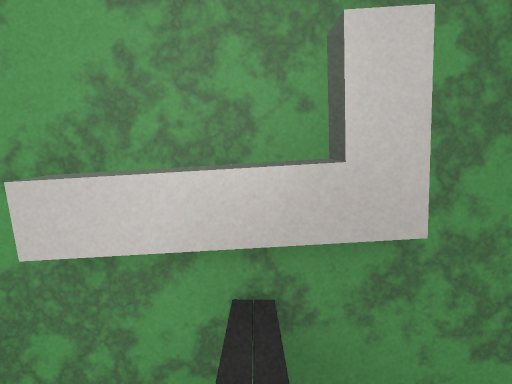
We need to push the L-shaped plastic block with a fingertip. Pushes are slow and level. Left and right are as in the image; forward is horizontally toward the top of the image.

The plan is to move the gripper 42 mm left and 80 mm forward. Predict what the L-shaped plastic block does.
It slides, and turns clockwise by about 40° (seen from above).

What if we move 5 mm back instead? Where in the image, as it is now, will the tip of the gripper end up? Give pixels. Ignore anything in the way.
[253, 325]

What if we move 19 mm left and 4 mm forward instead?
[204, 304]

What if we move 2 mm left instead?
[247, 313]

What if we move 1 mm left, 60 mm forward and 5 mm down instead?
[251, 153]
